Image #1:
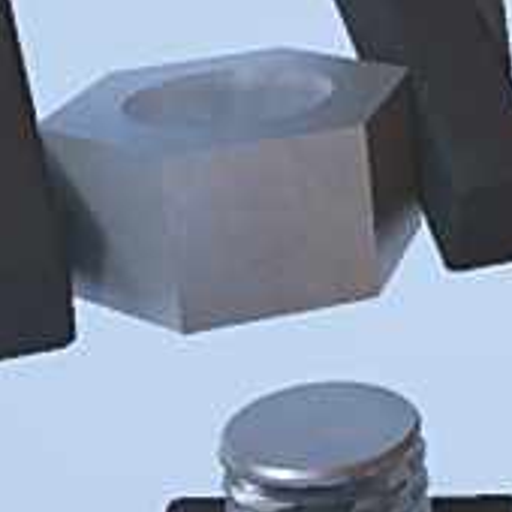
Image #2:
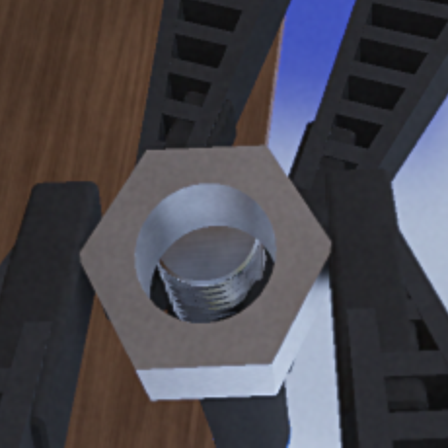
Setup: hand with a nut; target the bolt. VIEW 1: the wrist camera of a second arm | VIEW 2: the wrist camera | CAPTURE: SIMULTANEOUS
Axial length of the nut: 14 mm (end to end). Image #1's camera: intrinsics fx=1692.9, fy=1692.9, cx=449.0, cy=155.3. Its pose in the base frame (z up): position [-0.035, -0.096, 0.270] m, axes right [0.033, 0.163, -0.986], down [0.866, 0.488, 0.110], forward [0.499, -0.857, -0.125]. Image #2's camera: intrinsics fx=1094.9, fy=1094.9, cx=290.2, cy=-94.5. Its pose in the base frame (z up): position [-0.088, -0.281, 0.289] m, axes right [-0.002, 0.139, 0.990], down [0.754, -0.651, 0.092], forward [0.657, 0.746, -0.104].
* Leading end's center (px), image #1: (246, 259)
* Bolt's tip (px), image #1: (320, 423)
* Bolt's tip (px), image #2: (205, 228)
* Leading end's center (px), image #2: (214, 288)
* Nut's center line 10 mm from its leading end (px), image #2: (208, 261)
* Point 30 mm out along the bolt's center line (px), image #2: (183, 134)
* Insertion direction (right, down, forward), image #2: [0.02, 0.60, 0.80]
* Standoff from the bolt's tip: 9.7 mm
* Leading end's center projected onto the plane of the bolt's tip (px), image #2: (220, 312)
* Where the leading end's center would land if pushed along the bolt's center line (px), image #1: (259, 369)
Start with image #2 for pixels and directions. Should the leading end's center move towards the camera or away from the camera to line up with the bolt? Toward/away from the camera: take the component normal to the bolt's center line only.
Away
